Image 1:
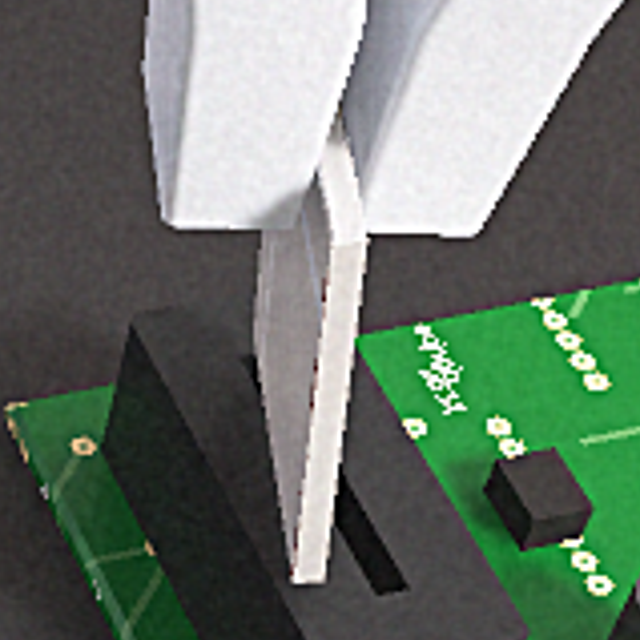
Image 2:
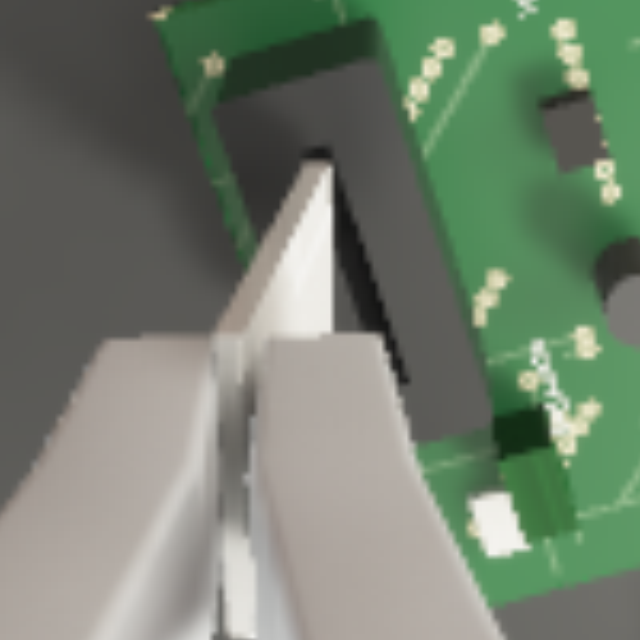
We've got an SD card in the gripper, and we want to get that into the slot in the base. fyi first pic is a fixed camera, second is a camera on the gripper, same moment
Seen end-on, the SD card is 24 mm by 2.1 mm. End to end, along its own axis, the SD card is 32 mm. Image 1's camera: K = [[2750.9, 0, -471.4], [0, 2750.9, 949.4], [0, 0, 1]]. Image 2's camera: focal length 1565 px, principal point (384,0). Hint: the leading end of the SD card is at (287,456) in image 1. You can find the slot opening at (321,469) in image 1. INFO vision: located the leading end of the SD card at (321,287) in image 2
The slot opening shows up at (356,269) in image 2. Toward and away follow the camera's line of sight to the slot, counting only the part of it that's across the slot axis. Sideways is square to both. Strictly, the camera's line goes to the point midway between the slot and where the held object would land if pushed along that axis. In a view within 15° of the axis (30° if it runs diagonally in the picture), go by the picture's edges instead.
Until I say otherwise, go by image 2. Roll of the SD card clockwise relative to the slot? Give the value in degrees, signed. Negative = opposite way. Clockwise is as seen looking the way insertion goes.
17
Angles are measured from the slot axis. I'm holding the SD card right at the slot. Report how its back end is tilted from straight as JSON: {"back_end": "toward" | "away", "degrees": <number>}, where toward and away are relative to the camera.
{"back_end": "away", "degrees": 2}
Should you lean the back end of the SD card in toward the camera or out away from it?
toward
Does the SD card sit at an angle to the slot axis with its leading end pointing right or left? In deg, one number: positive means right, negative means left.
9
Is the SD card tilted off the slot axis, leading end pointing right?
Yes
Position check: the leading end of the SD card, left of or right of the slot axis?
Left
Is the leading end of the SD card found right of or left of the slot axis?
Left
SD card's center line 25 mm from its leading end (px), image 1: (315,191)
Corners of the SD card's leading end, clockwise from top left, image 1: (253,337), (282,334), (323,582), (292,585)
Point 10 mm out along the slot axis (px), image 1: (356,369)
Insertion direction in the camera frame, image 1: [0.00, 0.55, 0.83]
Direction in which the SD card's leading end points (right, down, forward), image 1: [0.16, 0.54, 0.83]
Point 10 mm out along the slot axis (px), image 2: (354,320)
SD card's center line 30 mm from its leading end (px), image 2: (241,477)
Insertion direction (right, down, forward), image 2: [0.00, -0.26, 0.97]
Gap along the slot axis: 2 mm
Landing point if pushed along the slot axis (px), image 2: (322,277)
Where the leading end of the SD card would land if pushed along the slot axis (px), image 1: (280,475)
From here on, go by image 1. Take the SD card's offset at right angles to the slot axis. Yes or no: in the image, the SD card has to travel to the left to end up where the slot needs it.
No
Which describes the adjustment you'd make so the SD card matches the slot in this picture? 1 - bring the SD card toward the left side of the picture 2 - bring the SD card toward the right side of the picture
2
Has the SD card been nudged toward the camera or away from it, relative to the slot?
Toward it
